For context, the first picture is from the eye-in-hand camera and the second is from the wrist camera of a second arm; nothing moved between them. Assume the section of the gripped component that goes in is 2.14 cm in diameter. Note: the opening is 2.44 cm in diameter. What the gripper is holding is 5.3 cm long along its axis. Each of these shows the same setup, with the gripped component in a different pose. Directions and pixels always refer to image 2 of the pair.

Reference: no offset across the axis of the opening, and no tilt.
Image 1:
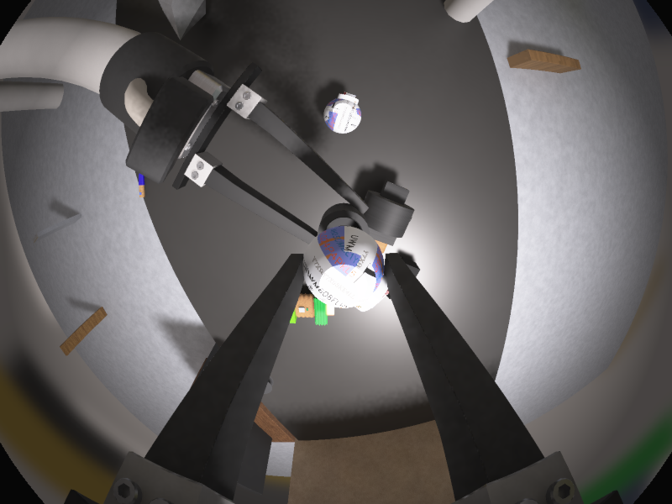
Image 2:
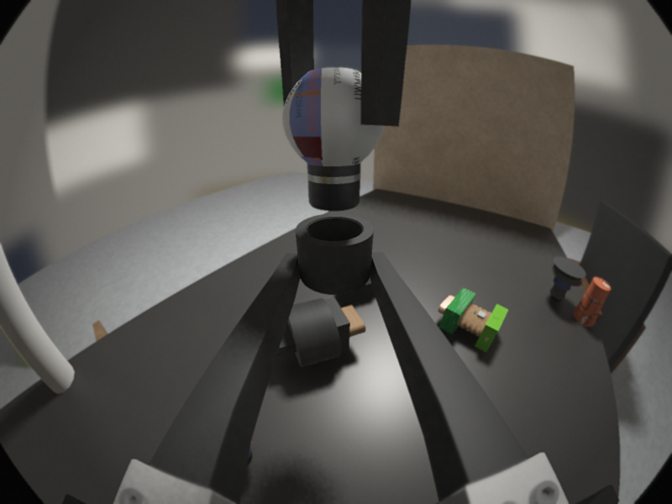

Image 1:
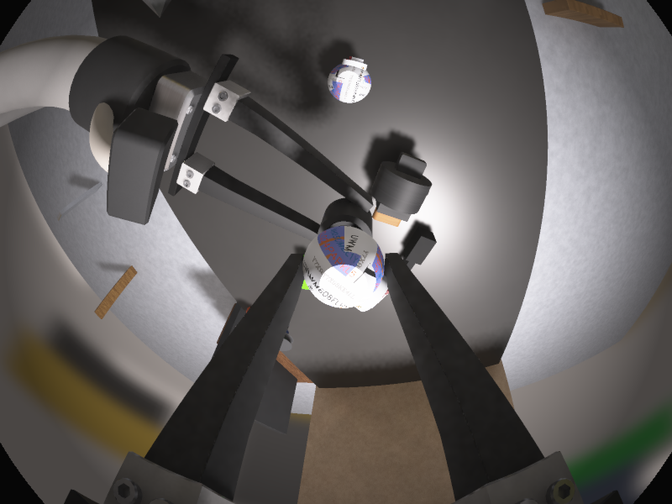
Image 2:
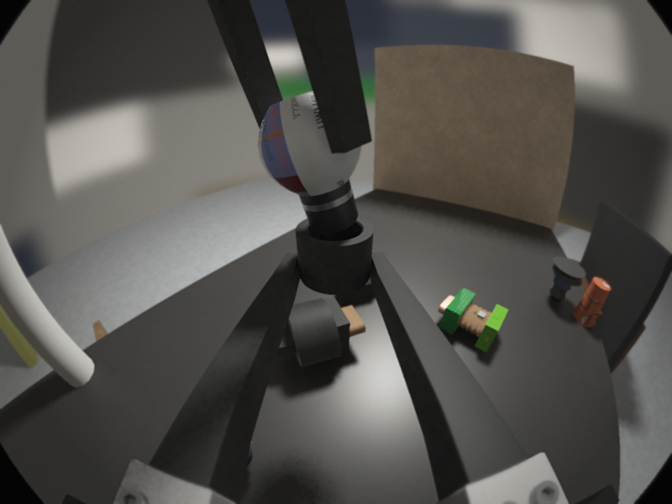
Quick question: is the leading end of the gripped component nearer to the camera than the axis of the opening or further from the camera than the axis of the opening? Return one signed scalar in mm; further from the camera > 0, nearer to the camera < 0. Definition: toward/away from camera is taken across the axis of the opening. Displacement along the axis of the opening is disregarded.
-0.4

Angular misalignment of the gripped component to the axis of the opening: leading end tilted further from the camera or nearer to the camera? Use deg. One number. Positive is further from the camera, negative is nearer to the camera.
5

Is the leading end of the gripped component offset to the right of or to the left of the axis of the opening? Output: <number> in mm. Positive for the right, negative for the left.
0.1

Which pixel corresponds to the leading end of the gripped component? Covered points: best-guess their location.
(334, 220)

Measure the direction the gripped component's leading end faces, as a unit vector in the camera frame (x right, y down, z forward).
[0.26, 0.80, 0.54]

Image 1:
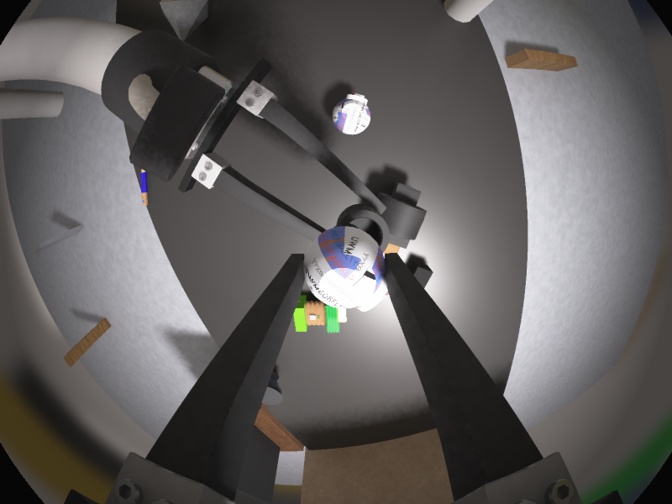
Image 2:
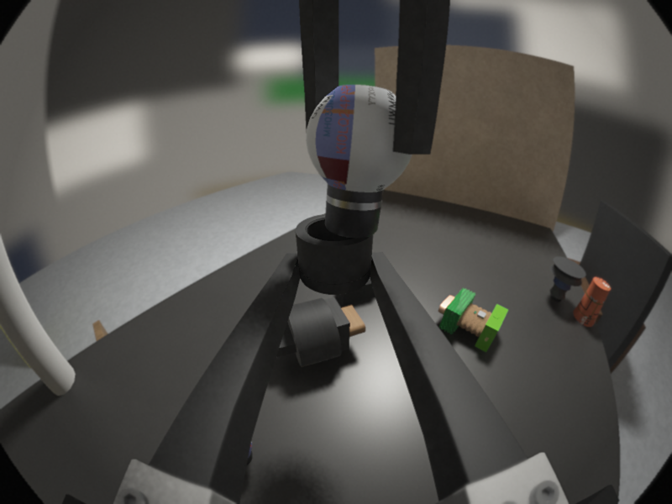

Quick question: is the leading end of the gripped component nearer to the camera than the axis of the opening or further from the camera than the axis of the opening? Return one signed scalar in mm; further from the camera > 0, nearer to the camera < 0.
-7.9

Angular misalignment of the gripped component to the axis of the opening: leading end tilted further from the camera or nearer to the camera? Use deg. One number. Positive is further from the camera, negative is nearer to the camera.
-2

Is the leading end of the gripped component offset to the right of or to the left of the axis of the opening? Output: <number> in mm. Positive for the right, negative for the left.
7.0

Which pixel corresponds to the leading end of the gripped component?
(351, 227)

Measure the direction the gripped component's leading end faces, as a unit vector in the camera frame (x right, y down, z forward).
[-0.08, 0.89, 0.44]

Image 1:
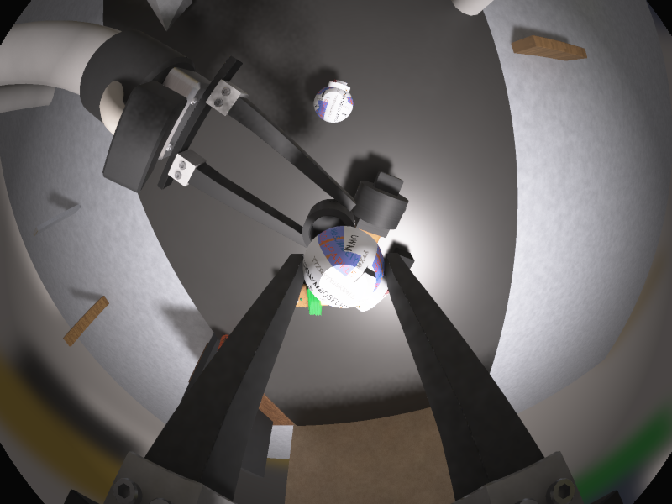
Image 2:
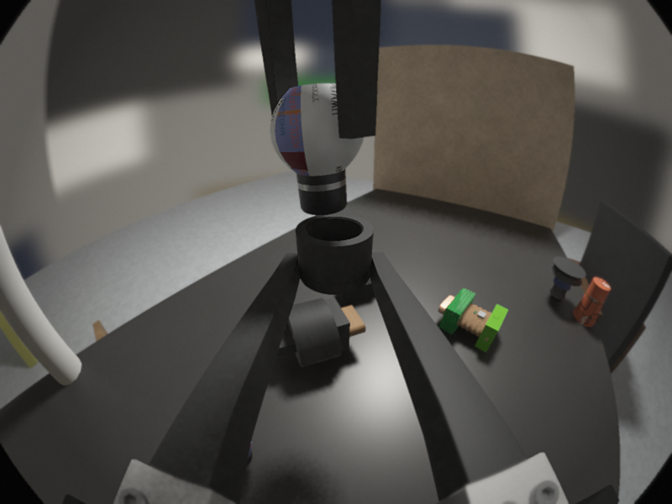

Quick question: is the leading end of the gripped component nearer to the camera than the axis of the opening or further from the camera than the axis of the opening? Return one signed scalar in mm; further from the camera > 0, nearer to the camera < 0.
8.4

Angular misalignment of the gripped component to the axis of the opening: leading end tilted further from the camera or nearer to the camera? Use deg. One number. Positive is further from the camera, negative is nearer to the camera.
3

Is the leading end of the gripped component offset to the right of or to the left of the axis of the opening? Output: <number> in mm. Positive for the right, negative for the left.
-4.5

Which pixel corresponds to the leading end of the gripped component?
(323, 206)

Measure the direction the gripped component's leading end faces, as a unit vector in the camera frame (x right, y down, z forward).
[0.06, 0.86, 0.51]

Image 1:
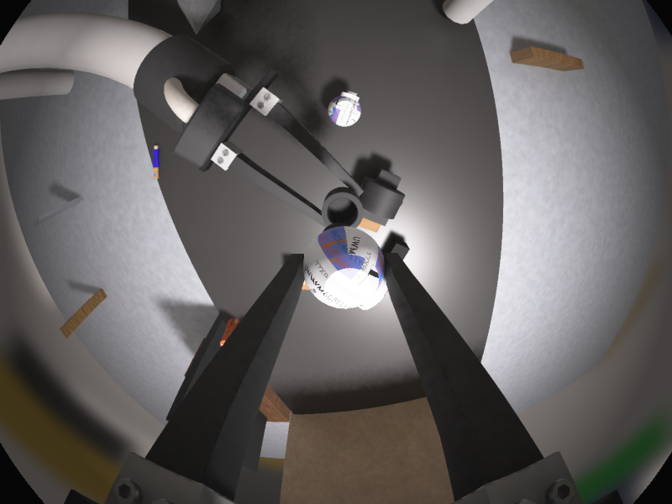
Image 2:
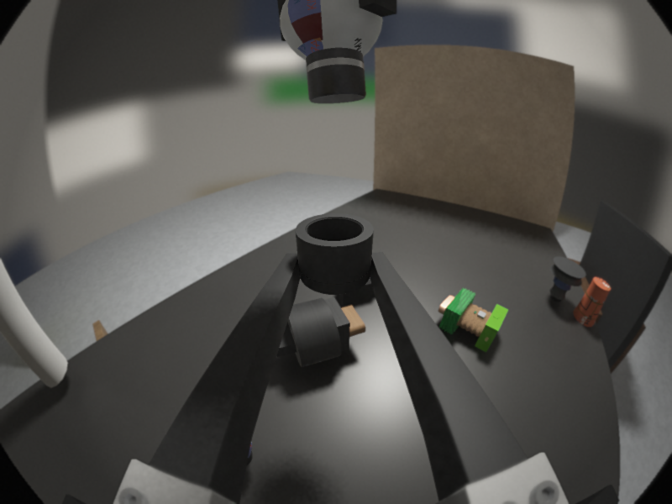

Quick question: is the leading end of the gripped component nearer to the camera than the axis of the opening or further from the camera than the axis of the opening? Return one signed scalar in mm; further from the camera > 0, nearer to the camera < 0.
-1.8

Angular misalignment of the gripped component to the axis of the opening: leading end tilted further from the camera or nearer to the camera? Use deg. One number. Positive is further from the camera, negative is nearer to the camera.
-4

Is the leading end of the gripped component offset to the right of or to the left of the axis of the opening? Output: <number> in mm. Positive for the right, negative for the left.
1.5

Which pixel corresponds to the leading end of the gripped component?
(337, 99)

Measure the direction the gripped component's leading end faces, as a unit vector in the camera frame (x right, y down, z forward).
[0.07, 0.91, 0.41]
